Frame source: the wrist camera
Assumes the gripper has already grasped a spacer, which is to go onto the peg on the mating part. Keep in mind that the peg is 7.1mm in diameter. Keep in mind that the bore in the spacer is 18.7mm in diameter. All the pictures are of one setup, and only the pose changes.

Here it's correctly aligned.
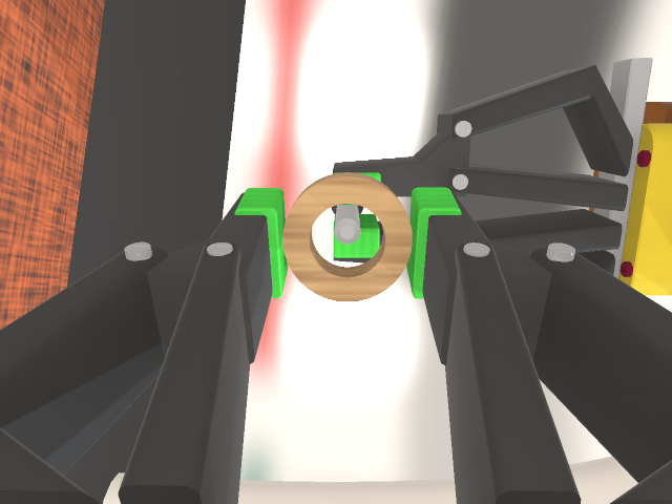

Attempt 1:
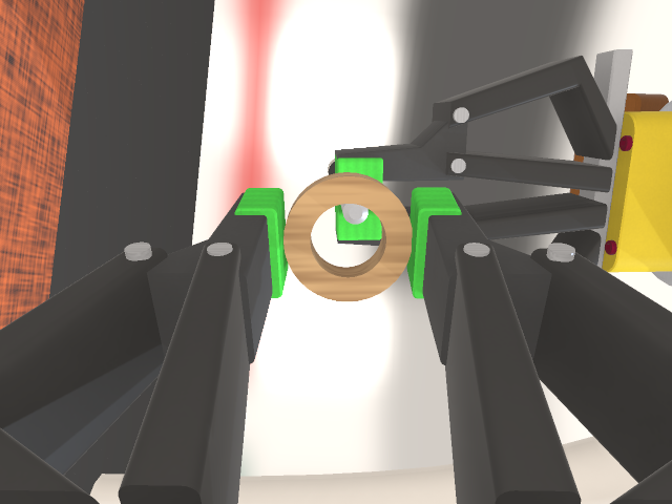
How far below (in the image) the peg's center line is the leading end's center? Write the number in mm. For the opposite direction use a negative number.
4
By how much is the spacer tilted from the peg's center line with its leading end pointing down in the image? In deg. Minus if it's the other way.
0
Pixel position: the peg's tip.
x=356, y=213
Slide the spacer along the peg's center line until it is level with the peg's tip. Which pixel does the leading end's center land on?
x=344, y=226
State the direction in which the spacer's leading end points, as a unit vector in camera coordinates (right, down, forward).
[-0.03, -0.26, 0.96]
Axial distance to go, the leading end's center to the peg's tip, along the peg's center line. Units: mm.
Can't tell exactly from nearly end-on: about 1 to 16 mm. A side view would settle it.

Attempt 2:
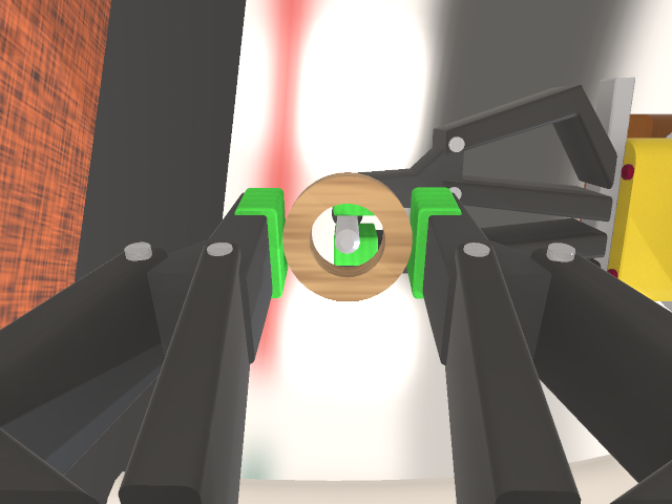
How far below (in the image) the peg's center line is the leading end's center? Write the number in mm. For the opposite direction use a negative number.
-5
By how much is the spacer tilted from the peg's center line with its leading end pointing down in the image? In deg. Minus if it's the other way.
0
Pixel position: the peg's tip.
x=347, y=243
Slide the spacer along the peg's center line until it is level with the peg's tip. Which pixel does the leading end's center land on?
x=347, y=226
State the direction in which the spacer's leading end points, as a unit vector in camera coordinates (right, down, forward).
[0.03, -0.27, 0.96]
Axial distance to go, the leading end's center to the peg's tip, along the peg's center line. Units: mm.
Can't tell exactly from nearly end-on: about 1 to 16 mm. A side view would settle it.

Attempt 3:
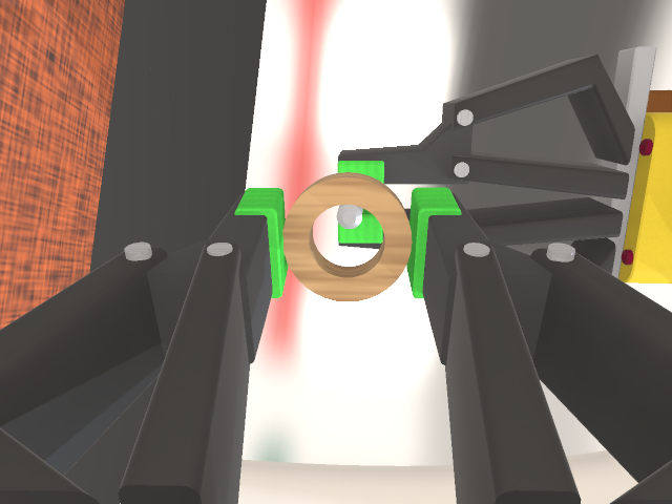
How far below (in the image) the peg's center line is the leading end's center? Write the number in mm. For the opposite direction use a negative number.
2
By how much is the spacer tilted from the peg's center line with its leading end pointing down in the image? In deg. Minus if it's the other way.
0
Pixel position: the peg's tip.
x=349, y=217
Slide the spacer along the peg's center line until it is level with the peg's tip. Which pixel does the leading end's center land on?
x=349, y=226
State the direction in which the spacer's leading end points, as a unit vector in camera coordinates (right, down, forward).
[0.07, -0.29, 0.96]
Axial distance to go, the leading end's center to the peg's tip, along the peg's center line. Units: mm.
Can't tell exactly from nearly end-on: about 0 to 15 mm. A side view would settle it.

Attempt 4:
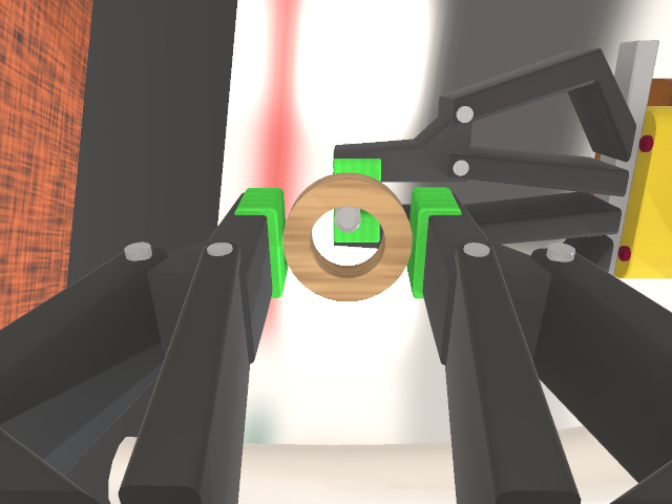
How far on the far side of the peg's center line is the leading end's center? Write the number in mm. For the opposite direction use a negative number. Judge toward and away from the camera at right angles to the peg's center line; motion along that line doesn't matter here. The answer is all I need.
2
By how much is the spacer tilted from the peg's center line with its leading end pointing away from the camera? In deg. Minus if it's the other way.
0
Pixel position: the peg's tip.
x=347, y=221
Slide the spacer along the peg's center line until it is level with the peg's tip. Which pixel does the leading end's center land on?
x=347, y=230
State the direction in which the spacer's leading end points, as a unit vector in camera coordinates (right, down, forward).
[0.03, -0.34, 0.94]
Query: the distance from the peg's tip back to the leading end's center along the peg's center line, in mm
2
